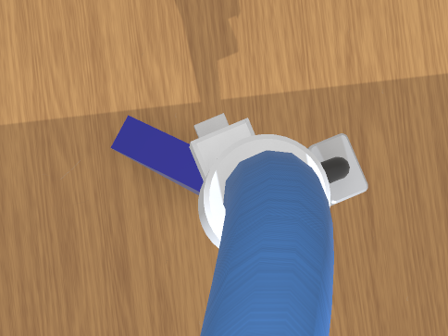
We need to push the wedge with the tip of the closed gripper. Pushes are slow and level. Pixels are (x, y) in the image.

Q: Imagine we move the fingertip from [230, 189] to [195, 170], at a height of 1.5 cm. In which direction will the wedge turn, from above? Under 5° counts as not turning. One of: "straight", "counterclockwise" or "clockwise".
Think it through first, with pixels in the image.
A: In the image, it goes mostly left.
The center of mass is at [176, 161].
The push's line passes through the center of mass.
Pushing left, through the center of mass, slides it with almost no turn.
Answer: straight
